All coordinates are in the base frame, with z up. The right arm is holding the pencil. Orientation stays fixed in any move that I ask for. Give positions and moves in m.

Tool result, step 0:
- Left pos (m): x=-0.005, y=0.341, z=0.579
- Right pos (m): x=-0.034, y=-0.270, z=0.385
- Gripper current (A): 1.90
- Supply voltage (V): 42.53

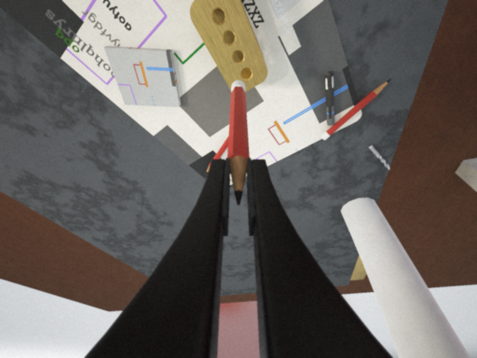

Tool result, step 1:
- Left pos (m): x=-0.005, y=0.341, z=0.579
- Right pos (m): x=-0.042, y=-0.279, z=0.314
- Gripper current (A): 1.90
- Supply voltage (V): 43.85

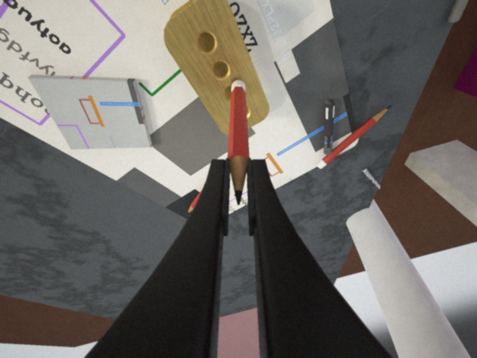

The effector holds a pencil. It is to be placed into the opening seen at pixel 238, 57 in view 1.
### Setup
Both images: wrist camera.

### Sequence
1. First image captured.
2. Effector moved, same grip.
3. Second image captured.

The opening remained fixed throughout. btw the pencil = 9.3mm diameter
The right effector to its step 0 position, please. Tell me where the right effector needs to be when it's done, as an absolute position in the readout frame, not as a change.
x=-0.034, y=-0.270, z=0.385
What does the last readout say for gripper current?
1.90 A
